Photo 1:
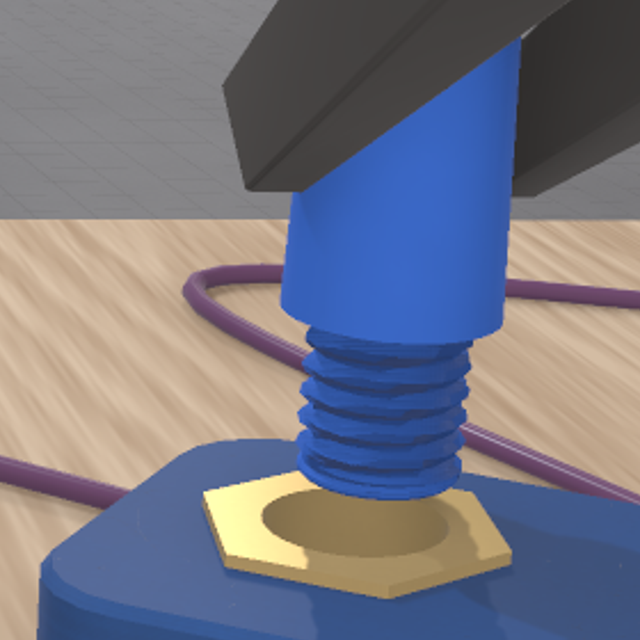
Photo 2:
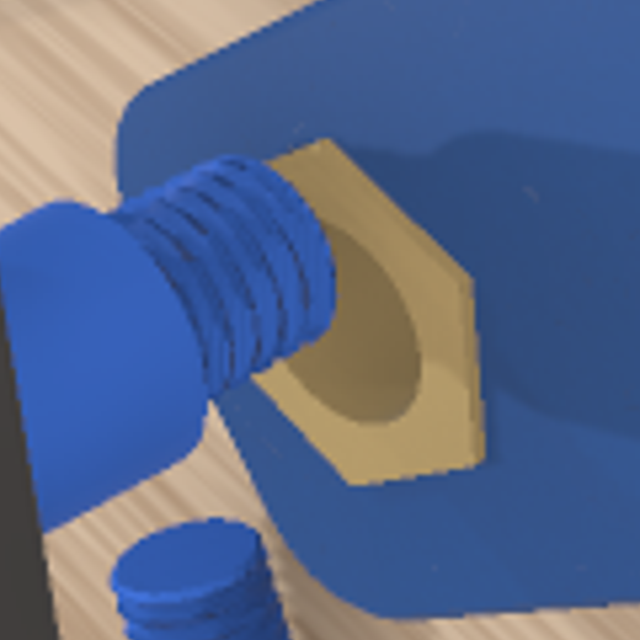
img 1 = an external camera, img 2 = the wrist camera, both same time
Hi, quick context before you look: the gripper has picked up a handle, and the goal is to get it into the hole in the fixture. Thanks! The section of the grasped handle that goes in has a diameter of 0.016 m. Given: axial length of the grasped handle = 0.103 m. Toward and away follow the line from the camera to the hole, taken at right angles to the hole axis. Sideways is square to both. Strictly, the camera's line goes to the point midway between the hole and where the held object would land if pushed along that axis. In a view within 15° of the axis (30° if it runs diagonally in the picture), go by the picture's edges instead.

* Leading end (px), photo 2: (266, 246)
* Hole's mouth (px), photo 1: (355, 521)
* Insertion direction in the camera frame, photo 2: [0.79, -0.33, 0.53]
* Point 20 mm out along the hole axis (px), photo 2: (138, 435)
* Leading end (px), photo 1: (377, 473)
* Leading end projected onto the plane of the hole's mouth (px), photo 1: (375, 495)
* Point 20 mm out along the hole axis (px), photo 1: (373, 312)
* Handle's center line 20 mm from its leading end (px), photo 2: (66, 356)
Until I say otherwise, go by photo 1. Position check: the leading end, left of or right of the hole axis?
Right
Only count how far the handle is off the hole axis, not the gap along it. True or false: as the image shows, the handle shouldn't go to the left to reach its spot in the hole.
False
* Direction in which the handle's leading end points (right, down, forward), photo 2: [0.79, -0.33, 0.53]
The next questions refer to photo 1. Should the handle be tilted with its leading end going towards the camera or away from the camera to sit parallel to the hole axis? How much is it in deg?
0°
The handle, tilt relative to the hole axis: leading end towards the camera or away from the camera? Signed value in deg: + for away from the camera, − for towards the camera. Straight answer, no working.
0
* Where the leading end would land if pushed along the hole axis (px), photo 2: (288, 235)
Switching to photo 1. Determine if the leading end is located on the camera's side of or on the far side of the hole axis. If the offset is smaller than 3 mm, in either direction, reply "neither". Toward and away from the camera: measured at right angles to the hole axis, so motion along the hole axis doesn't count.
Far side
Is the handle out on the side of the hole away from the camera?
Yes
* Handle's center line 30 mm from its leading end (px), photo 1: (405, 162)
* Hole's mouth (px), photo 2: (334, 320)
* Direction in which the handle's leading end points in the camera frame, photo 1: [-0.11, 0.95, 0.29]
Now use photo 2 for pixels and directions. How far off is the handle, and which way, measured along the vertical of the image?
7.3 mm toward the top
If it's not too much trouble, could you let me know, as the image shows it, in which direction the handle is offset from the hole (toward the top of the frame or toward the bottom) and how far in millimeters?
Toward the top of the frame, 7.3 mm
